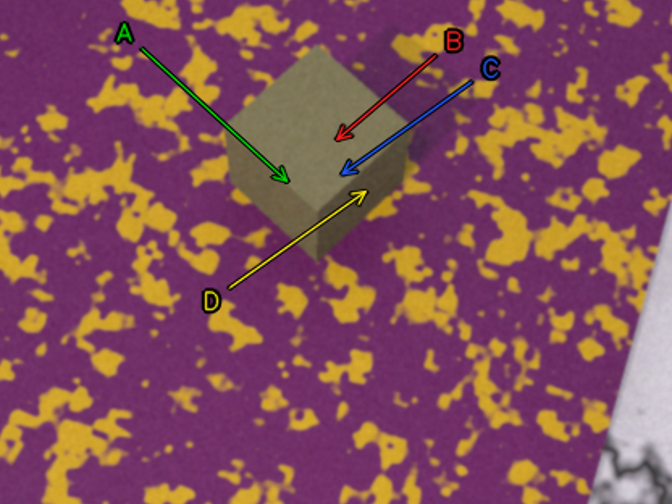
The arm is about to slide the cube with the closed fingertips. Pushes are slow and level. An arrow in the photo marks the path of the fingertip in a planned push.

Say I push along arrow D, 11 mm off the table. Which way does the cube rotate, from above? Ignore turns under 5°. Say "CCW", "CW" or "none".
CCW
